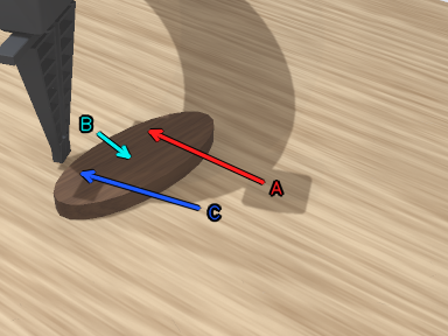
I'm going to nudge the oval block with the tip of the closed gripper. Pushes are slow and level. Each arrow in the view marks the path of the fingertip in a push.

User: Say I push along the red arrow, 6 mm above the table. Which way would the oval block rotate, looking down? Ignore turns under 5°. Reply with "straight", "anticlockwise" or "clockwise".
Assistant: anticlockwise

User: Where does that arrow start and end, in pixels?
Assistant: From (262, 182) to (150, 131)
